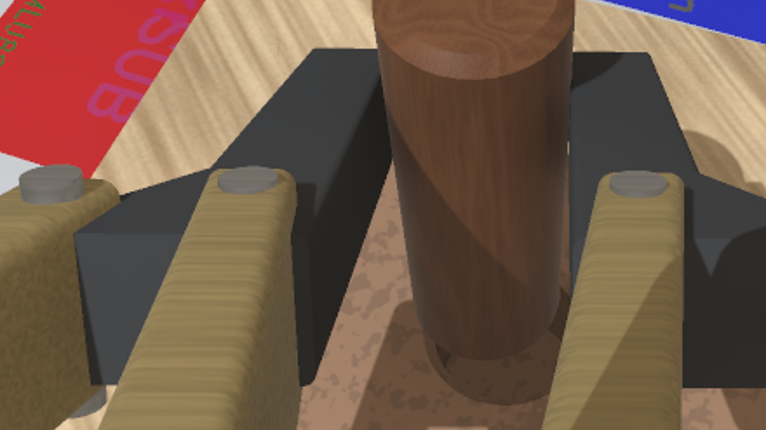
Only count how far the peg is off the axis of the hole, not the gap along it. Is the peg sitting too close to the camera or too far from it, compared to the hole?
Too far
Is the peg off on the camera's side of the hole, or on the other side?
the other side
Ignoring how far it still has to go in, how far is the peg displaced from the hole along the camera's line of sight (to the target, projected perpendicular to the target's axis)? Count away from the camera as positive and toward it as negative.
+3 mm
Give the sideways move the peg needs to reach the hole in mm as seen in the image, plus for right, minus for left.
+3 mm
